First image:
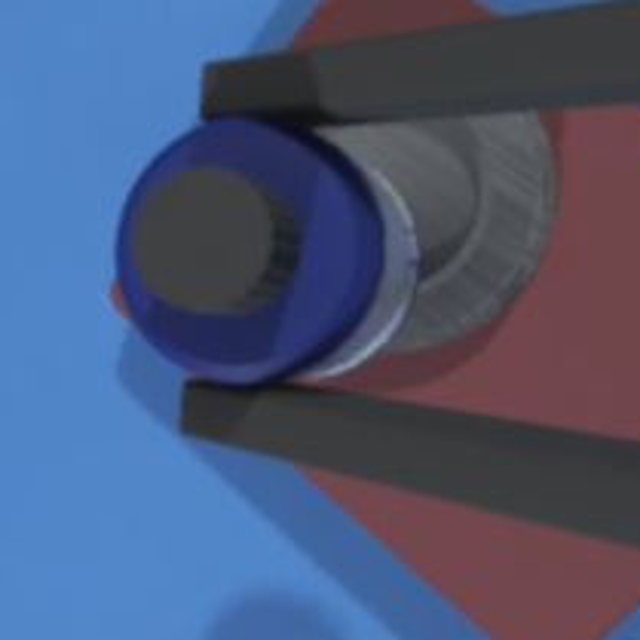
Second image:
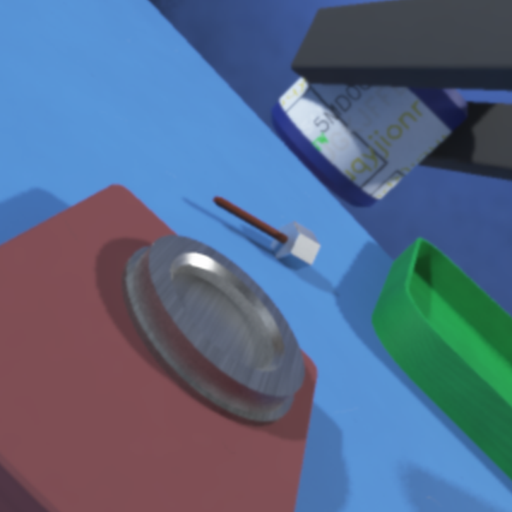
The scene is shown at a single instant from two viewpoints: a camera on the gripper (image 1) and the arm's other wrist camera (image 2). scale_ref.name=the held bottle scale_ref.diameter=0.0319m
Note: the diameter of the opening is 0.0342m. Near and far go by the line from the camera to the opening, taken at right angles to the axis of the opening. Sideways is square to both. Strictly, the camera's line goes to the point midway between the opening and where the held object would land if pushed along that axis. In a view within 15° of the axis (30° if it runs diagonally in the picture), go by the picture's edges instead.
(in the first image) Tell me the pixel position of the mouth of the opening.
(373, 195)
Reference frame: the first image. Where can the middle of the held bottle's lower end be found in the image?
(304, 265)
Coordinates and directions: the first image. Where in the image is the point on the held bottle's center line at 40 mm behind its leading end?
(213, 242)
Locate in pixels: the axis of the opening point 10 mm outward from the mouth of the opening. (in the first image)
(361, 192)
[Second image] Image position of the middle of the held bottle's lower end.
(315, 162)
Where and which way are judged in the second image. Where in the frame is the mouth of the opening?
(228, 308)
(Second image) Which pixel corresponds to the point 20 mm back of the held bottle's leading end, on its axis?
(378, 100)
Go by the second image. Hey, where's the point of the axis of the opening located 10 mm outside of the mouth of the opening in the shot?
(253, 282)
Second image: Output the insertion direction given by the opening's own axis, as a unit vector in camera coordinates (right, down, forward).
[-0.63, 0.73, 0.26]
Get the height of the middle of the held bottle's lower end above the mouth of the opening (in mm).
45 mm
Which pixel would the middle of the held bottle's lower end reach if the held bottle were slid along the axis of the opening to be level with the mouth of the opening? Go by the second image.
(193, 293)
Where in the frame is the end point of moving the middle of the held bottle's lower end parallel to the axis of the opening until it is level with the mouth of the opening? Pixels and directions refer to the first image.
(371, 267)
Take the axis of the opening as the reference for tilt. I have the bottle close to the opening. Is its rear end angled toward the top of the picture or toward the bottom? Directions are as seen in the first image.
Top
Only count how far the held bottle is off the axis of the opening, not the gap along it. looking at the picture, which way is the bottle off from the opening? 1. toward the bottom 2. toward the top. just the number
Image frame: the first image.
1
